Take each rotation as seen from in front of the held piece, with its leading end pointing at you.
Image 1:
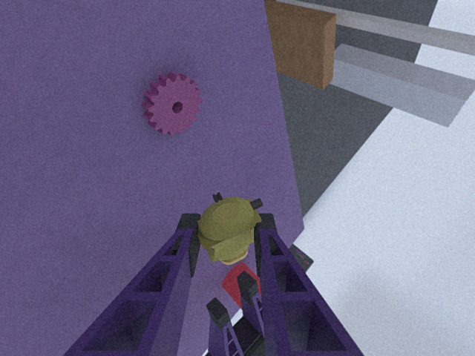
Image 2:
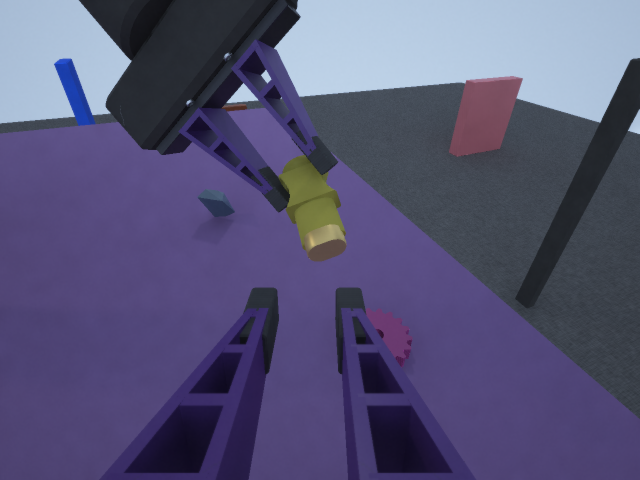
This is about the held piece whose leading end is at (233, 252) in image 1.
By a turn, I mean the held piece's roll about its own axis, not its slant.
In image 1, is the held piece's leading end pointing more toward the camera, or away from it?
Away
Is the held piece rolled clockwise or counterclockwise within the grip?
Clockwise
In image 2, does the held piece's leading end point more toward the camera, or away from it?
Toward
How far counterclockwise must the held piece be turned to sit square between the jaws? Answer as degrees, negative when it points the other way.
25.7
